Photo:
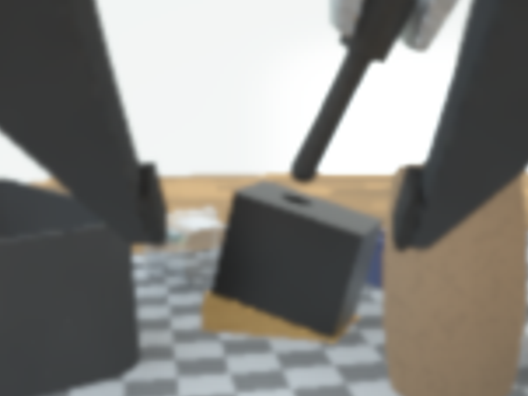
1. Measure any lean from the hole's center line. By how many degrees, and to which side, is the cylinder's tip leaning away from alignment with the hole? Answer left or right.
11.3 degrees, left
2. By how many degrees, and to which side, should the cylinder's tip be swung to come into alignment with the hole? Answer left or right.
11.3 degrees, right
